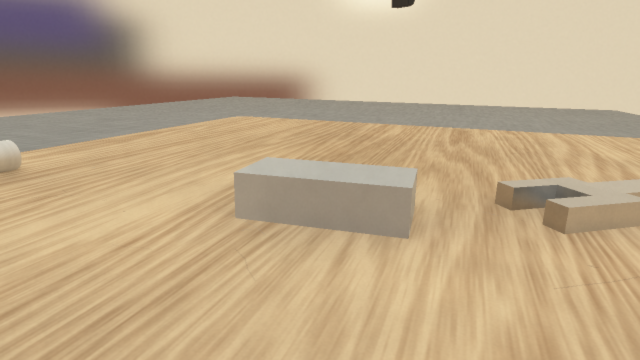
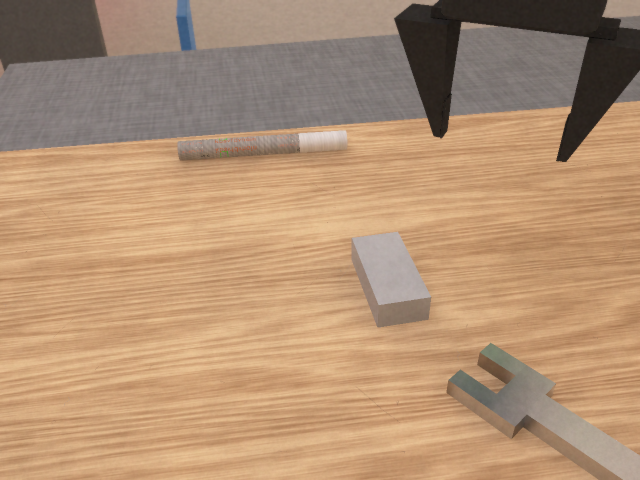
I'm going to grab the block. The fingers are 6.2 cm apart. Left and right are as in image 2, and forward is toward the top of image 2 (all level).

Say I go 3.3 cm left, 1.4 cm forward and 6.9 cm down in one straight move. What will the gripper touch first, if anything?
Nothing
